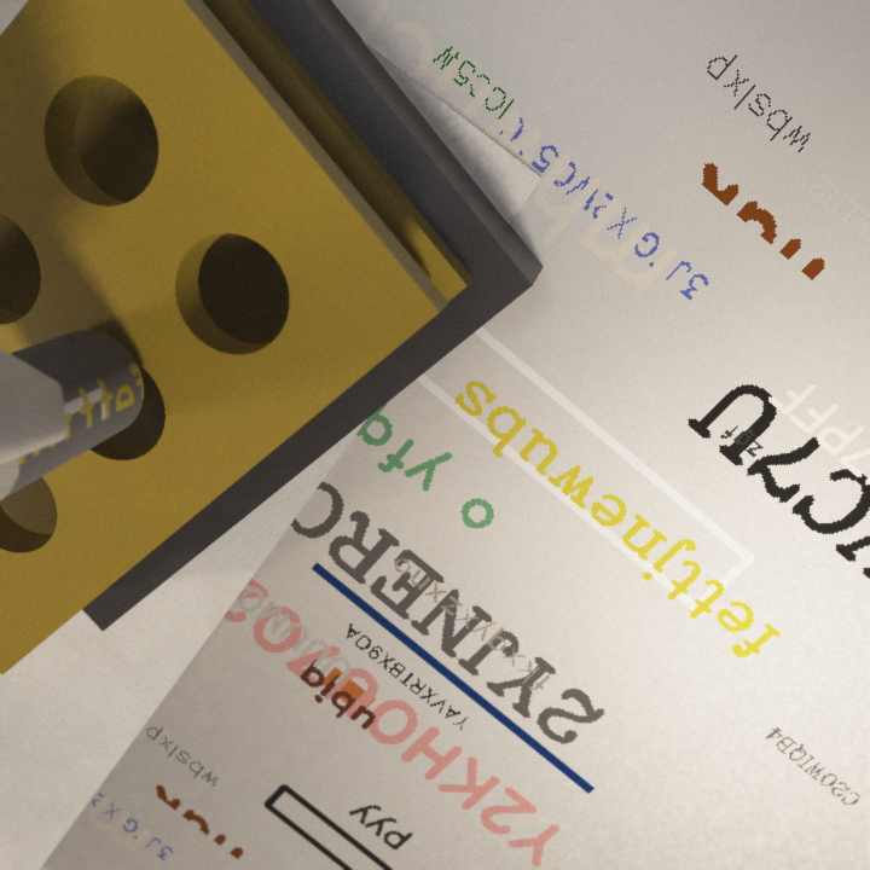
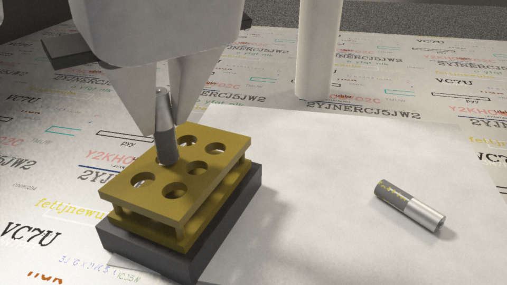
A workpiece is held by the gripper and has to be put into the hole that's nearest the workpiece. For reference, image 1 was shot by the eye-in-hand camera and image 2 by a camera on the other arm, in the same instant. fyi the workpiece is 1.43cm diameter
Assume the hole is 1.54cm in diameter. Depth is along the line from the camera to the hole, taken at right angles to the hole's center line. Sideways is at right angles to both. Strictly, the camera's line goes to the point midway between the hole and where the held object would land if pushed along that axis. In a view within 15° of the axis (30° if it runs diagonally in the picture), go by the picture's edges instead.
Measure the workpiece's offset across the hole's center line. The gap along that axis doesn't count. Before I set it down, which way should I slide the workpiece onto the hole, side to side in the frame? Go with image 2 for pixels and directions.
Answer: Left

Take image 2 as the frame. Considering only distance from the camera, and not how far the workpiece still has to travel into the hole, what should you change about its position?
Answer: Move it farther from the camera
